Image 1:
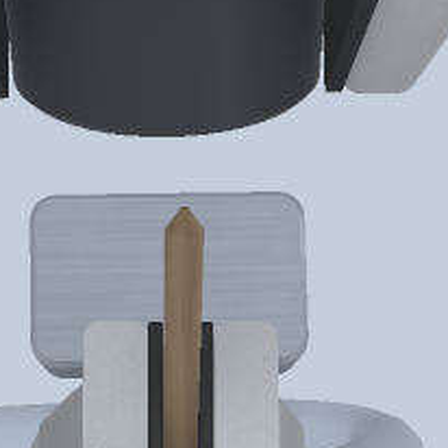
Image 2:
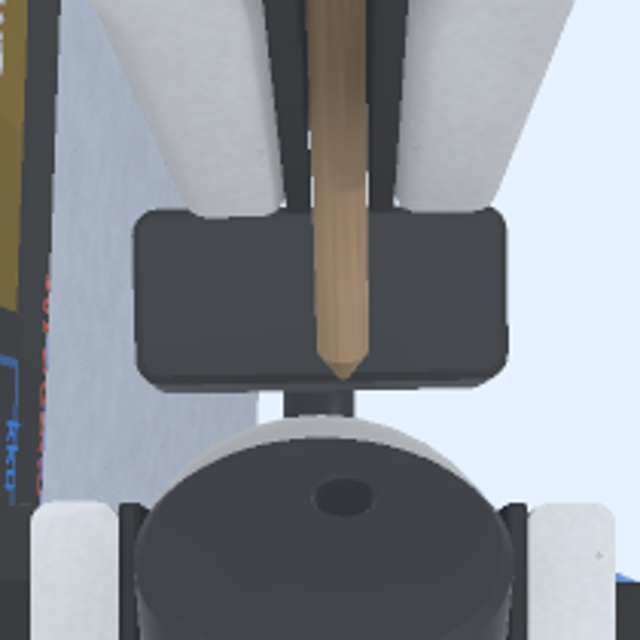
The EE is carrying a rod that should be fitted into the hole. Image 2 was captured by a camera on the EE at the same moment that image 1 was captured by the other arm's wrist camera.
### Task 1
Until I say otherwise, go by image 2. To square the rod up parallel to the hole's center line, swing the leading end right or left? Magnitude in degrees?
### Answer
left, 2°
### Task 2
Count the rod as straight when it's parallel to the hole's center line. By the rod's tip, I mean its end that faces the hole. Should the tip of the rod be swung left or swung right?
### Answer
It should be swung left.
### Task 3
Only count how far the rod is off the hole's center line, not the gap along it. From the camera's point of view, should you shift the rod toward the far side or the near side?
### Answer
The near side
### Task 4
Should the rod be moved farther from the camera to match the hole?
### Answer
No
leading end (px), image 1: (184, 208)
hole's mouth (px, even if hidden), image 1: (184, 101)
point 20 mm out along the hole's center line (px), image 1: (186, 266)
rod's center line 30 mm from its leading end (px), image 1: (180, 426)
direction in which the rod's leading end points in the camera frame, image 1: [0.02, -0.81, -0.59]
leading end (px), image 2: (343, 376)
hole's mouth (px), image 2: (344, 495)
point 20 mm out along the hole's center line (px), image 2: (347, 303)
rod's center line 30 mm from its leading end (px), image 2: (336, 33)
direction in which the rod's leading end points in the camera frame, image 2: [0.02, 0.75, 0.66]
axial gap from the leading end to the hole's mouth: 11.1 mm
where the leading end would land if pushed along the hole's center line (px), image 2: (342, 478)
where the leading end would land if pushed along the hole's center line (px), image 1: (183, 111)
